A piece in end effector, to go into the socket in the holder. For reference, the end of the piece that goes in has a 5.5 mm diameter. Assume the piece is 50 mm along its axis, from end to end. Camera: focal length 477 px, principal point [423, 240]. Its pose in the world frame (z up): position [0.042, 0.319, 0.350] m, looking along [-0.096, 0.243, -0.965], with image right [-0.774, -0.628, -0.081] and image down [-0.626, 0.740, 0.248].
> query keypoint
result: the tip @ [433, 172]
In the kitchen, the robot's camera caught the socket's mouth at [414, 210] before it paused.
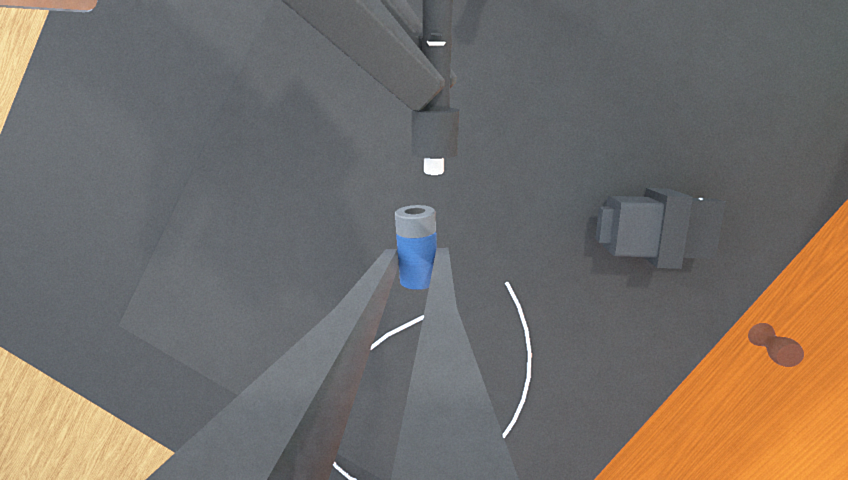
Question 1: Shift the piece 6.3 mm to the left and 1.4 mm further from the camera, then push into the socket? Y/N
No. Swing the piece's back end 4 deg to the left, pivoting on its tip. Then make that move, and push it straight in.
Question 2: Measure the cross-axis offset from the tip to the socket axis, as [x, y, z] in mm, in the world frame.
[4.9, 4.2, -0.8]
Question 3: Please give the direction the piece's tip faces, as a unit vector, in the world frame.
[-0.60, 0.78, -0.15]
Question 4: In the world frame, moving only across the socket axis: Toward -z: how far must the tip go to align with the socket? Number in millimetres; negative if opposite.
0.8
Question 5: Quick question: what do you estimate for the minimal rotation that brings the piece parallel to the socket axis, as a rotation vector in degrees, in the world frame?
[0, 1, 4]
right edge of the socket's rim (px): [425, 210]
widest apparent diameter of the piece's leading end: 19 px
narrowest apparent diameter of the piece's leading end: 5 px
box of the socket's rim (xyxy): [404, 207, 425, 214]
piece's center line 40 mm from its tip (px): [437, 23]
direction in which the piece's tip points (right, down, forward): [-0.01, 0.92, 0.39]
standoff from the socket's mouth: 12.2 mm
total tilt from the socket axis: 4 deg
